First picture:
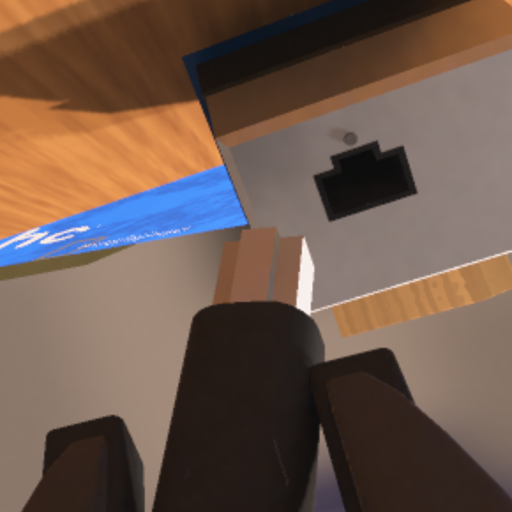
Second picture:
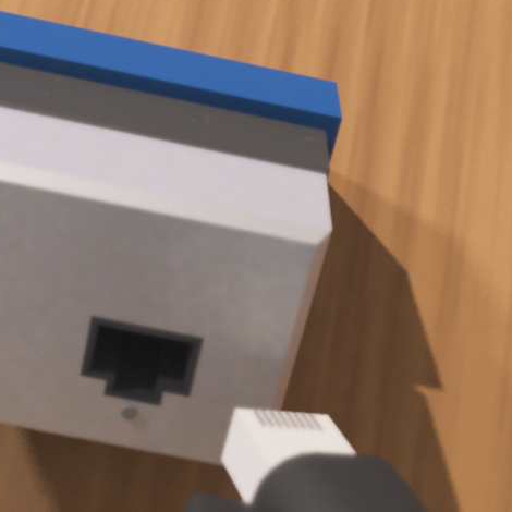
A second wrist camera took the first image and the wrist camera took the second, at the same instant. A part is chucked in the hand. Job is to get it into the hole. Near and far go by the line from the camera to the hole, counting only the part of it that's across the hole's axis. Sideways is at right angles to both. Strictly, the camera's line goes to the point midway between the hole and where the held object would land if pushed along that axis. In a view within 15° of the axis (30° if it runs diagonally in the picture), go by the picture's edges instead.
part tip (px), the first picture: (269, 253)
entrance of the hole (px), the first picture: (365, 184)
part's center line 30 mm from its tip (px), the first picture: (243, 433)
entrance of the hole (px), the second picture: (141, 356)
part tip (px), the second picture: (274, 435)
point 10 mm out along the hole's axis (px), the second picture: (132, 404)
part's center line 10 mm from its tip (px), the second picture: (304, 483)
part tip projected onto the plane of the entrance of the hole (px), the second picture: (273, 385)
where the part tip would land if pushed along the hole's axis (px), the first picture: (259, 217)
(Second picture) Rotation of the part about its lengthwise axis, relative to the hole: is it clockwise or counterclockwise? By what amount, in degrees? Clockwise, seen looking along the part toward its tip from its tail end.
clockwise, 3 deg
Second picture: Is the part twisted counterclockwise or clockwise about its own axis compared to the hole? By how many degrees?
clockwise, 3 deg
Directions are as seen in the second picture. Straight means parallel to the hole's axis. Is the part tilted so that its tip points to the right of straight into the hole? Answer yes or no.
no
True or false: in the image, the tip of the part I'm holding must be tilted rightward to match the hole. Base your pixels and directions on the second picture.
True
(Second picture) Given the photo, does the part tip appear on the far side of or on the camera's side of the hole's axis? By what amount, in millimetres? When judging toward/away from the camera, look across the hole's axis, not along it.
far side, 2.6 mm
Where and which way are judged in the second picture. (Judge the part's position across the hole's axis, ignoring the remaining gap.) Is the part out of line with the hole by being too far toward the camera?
No
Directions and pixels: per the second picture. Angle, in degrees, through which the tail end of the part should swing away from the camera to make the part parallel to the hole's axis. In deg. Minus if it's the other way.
+6
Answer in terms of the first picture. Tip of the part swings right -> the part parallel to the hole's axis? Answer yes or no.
no
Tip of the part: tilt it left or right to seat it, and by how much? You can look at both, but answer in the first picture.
Left by 18°
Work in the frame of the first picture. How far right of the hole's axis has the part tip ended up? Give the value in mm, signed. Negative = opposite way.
-16.7
